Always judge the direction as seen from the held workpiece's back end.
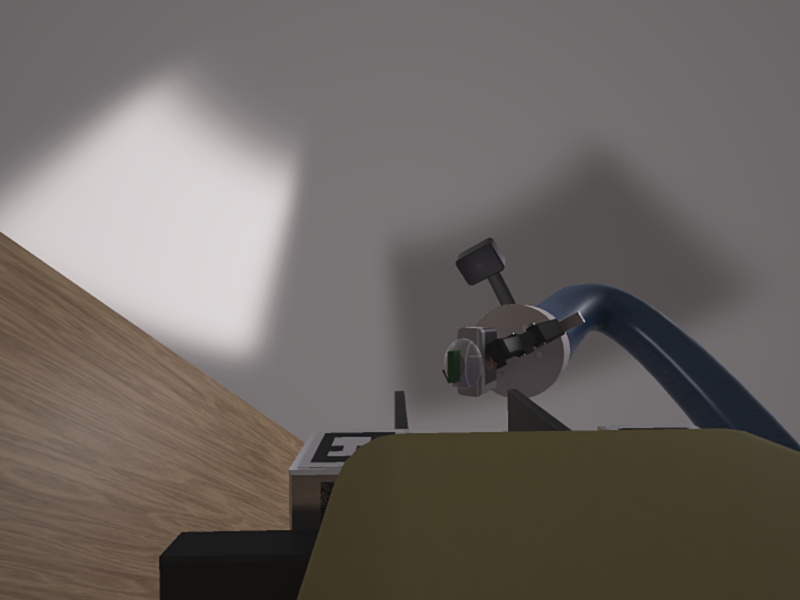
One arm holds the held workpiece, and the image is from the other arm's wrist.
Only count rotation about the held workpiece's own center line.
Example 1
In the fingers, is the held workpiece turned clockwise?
no

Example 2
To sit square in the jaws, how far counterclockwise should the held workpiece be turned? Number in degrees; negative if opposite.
-29
